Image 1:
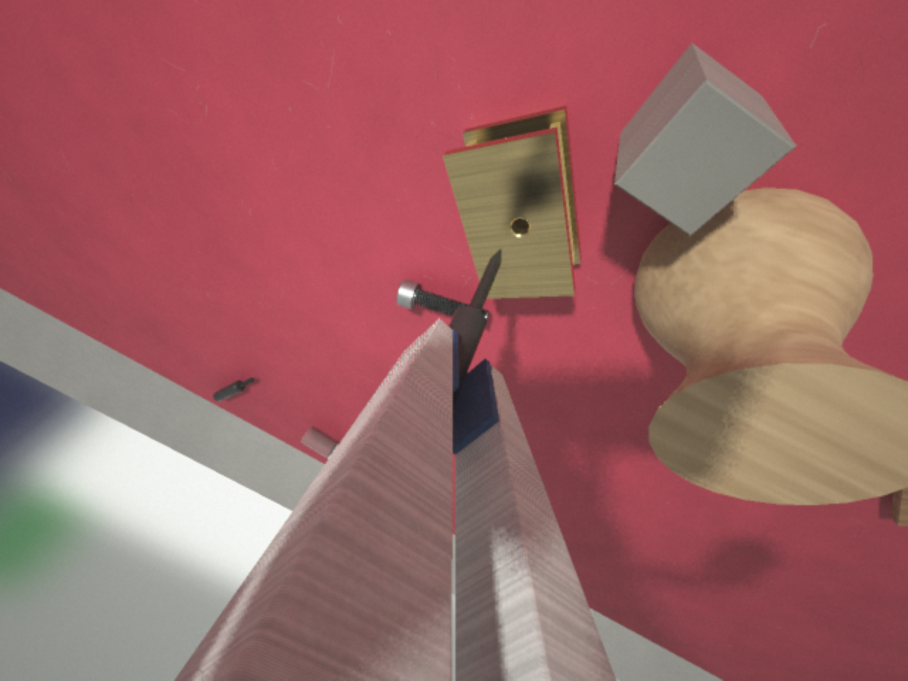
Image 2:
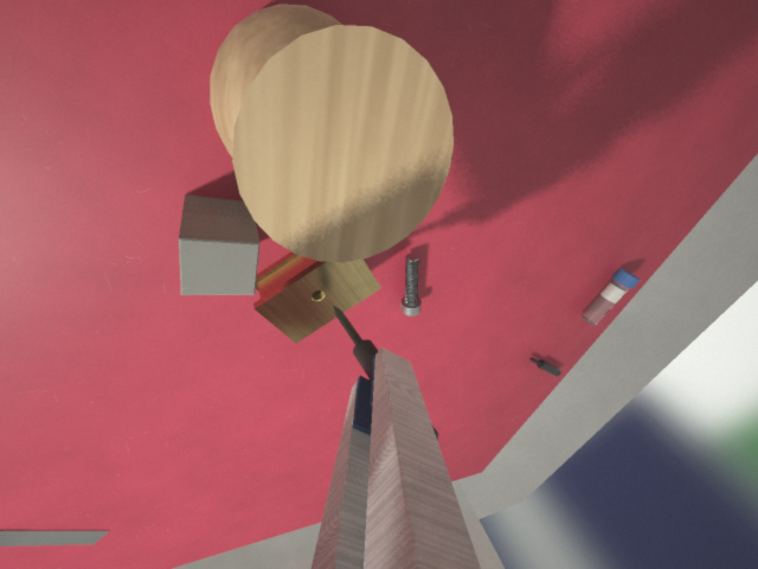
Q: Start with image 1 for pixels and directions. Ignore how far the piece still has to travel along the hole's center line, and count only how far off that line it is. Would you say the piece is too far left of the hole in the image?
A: Yes
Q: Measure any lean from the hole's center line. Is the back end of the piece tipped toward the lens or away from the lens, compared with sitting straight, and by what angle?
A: Away from the lens, 9°
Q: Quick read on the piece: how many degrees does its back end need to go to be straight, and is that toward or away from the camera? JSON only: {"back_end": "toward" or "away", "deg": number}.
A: {"back_end": "toward", "deg": 9}
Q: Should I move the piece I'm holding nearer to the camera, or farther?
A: I should move it nearer.
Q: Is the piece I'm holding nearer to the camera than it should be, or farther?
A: It's farther than it should be.
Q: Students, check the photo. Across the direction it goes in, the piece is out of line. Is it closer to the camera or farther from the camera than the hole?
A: Farther
